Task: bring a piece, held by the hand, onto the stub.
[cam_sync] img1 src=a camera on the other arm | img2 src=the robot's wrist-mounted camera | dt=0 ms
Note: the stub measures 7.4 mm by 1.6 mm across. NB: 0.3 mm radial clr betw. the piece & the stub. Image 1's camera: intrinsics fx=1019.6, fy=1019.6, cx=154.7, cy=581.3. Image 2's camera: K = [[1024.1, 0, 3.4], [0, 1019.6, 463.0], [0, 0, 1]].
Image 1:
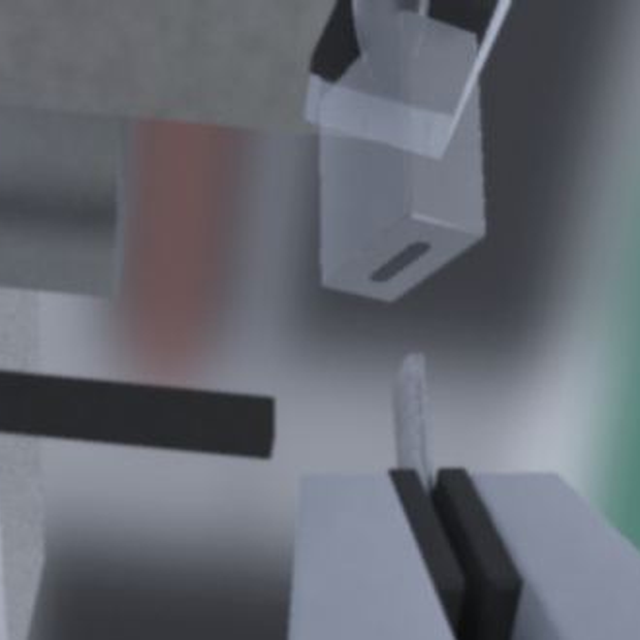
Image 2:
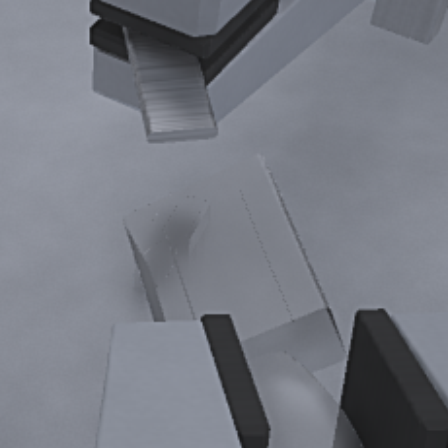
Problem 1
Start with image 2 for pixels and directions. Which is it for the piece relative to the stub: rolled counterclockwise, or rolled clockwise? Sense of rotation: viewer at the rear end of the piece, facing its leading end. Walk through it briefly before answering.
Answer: Across its leading end, its midline runs from (135, 241) to (272, 179)
Matched to the stub, that would run from (130, 221) to (273, 201)
So it's rolled about 24° counterclockwise
So: counterclockwise

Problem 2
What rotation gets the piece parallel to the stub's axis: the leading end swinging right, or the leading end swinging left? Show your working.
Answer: Leading end at (202, 211)
20 mm back along its center line: (259, 367)
If it were straight, that would be at (242, 372)
The difference has a component of 17.7 px right
At about 11.86 px/mm, that's 17.7 / 11.86 = 1.5 mm
Its rear end leans asin(1.5 / 20) = 4° that way, so its leading end points left
So: right

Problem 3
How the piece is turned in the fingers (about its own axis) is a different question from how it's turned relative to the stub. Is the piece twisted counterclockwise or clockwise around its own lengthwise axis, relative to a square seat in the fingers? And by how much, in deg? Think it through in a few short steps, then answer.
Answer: Across its leading end, its midline runs from (135, 241) to (272, 179)
Square in the fingers, that would run from (130, 221) to (273, 201)
So it's rolled about 24° counterclockwise
So: counterclockwise, 24 deg
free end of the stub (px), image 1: (407, 373)
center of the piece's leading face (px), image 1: (399, 262)
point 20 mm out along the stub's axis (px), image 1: (393, 179)
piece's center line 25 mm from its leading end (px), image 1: (392, 23)
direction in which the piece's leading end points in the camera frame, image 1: [-0.02, 0.98, -0.19]
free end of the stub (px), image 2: (182, 135)
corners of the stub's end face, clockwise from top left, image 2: (148, 132), (218, 126), (216, 138), (147, 144)
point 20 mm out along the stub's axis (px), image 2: (218, 278)
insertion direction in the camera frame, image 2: [-0.07, -0.84, 0.54]
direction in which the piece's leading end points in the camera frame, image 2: [-0.14, -0.82, 0.56]
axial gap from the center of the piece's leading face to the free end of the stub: 11.1 mm
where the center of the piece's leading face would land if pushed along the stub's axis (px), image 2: (183, 135)
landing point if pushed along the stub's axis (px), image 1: (407, 373)

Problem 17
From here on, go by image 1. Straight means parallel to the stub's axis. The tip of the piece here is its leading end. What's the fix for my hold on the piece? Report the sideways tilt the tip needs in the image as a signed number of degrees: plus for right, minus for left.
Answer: 2°

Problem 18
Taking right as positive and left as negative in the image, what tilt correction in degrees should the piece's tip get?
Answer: 2°
